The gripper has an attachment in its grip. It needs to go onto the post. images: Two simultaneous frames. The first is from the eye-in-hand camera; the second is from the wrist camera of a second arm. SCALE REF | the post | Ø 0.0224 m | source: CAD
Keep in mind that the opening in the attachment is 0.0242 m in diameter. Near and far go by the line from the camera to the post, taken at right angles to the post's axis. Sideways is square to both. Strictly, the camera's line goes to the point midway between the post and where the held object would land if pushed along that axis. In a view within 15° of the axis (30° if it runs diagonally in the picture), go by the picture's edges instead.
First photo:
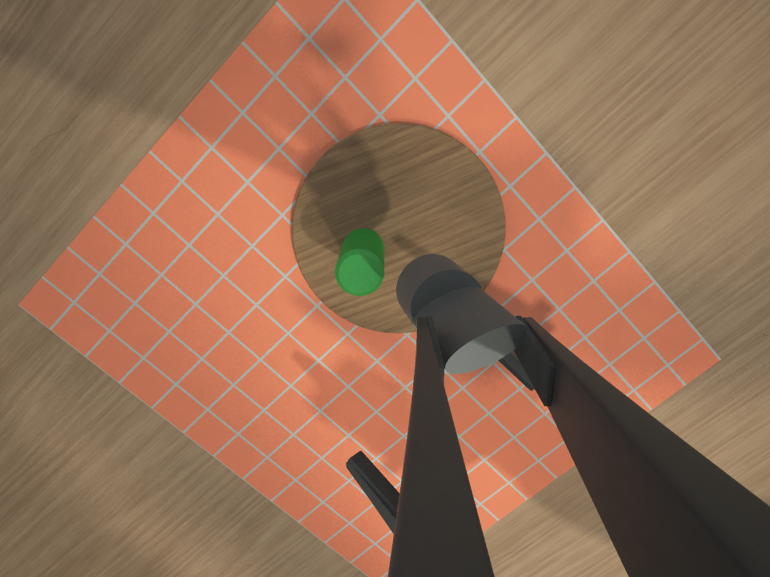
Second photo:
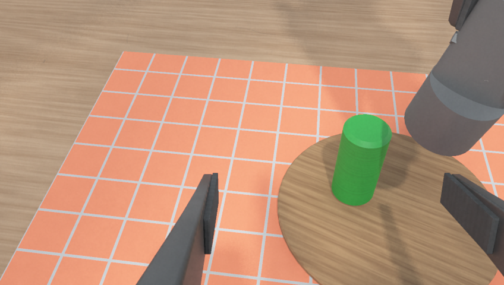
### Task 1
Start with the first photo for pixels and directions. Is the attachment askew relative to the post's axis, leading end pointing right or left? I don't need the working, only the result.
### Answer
Left
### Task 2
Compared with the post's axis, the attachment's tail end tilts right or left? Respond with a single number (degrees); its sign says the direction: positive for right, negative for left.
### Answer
12
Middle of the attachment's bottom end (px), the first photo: [429, 287]
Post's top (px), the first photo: [359, 274]
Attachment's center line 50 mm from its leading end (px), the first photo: [476, 337]
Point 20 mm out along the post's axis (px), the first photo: [356, 288]
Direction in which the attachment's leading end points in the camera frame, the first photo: [-0.21, -0.31, 0.93]
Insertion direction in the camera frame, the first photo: [0.00, -0.32, 0.95]
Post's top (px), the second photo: [368, 127]
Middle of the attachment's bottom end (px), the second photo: [439, 126]
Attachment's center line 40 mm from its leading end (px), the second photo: [497, 52]
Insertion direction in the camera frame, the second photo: [0.01, 0.68, 0.74]
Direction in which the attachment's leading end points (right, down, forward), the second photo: [-0.12, 0.54, 0.83]
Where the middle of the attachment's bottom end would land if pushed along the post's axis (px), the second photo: [423, 164]
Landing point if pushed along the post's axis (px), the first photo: [425, 271]
